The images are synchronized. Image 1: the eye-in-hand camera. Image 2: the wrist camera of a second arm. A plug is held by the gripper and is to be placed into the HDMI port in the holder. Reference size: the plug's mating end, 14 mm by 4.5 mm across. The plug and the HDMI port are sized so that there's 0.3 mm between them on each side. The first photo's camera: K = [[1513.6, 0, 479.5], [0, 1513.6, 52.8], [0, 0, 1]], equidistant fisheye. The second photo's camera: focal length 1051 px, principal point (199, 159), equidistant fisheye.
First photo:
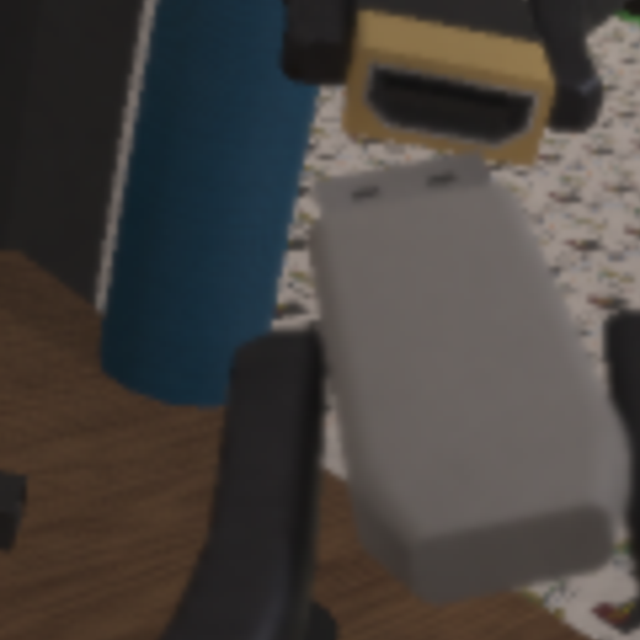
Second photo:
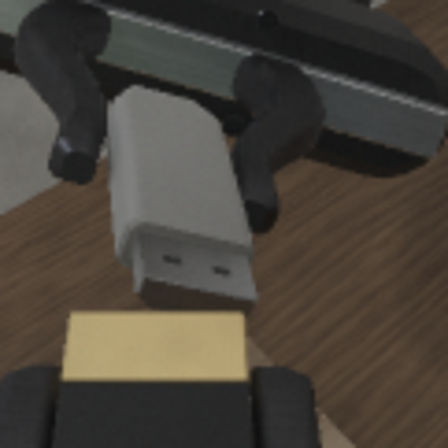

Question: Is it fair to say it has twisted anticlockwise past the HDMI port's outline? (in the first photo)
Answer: Yes

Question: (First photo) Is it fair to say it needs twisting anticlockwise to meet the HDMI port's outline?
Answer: No

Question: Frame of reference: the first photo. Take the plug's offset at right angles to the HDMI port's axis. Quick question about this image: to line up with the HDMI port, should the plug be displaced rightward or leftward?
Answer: It should be displaced rightward.

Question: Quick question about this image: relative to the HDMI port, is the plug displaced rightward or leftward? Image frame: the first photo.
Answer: It's displaced leftward.

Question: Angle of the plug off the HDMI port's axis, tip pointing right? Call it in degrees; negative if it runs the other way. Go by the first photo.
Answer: -6

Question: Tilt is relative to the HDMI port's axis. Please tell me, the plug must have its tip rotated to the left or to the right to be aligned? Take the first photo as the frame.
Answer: To the right.

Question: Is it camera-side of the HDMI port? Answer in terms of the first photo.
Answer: No.

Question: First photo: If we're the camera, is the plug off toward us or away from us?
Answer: away from us
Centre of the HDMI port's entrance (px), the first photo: (448, 108)
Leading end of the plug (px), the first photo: (400, 187)
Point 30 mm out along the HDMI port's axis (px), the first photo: (471, 268)
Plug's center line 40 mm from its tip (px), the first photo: (488, 478)
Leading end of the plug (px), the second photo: (195, 303)
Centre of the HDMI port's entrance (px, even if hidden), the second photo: (157, 344)
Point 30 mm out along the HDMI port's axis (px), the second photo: (162, 190)
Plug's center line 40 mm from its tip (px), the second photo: (163, 131)
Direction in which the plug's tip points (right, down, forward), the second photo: [0.12, 0.51, -0.85]
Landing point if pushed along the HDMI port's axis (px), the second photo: (196, 368)
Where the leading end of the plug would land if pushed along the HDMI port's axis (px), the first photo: (397, 134)

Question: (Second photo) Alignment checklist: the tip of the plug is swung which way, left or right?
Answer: right

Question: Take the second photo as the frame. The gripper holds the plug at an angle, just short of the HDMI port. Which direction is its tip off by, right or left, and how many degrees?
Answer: Right, 6 degrees
